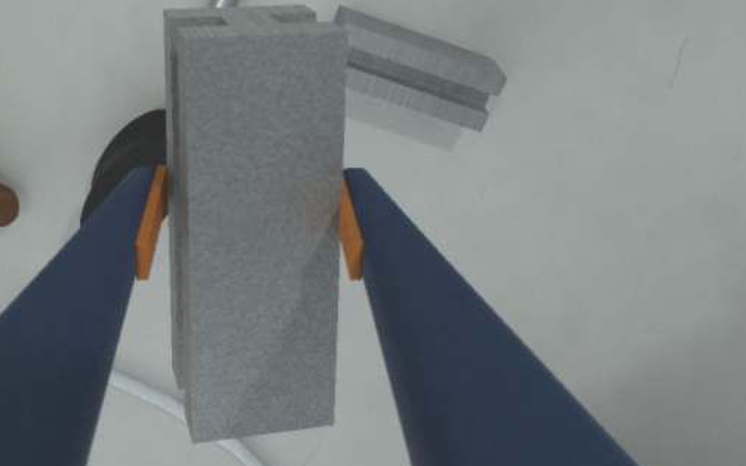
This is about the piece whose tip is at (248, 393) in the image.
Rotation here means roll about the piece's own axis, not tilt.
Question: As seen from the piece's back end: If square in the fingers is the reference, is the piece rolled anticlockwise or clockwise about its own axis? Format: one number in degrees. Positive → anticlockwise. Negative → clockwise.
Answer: 12
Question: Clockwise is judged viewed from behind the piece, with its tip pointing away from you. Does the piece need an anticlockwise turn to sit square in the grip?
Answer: no
